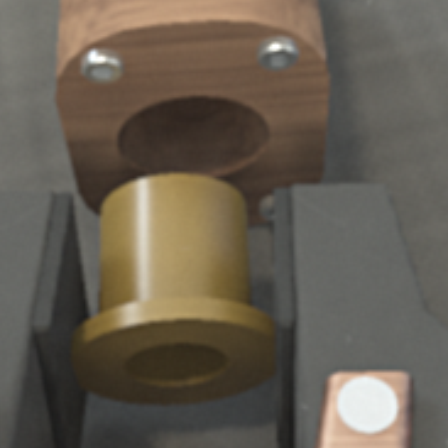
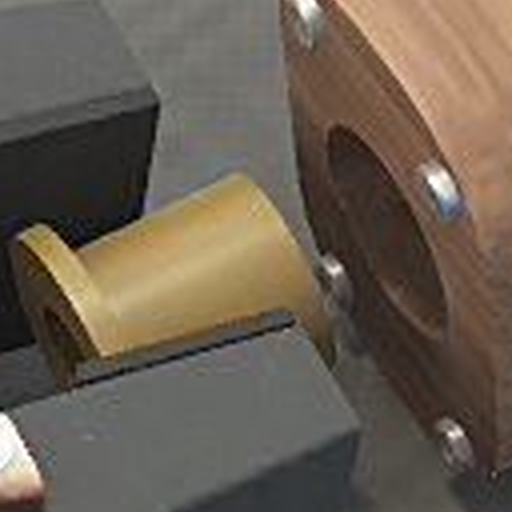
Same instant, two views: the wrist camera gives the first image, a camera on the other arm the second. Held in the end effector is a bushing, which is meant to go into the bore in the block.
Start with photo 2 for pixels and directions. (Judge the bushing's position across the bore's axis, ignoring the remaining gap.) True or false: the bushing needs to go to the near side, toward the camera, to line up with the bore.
True
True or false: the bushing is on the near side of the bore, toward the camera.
False
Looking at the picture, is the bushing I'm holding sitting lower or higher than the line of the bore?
higher
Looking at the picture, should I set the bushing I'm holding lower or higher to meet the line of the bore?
lower
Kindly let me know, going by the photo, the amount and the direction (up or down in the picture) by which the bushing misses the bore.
Up, 1 mm
